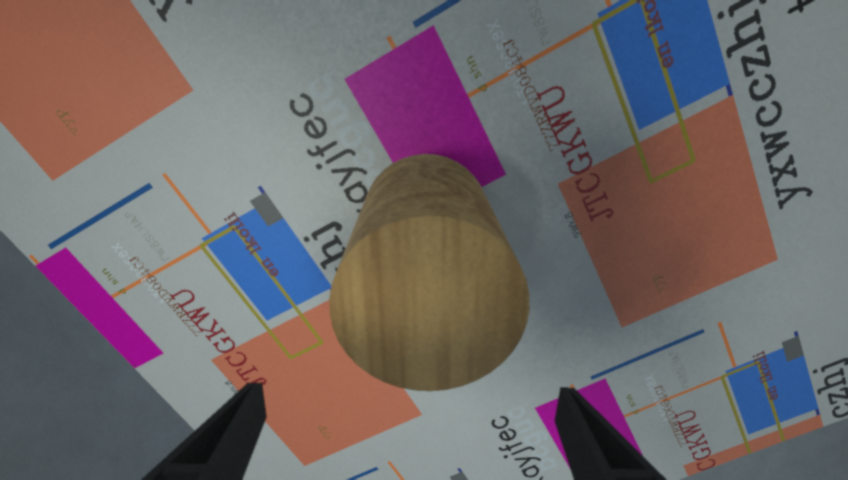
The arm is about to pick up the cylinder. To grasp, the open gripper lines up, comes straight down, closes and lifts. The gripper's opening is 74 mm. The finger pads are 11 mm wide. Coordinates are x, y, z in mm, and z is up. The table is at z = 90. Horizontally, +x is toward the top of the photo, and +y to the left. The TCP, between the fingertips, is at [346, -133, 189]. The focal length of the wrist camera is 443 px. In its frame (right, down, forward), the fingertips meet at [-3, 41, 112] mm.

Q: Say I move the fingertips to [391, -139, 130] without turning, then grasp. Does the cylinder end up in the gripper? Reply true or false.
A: false

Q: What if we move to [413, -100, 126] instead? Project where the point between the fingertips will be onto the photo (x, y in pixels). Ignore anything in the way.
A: [309, 102]

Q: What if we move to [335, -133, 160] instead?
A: [413, 363]
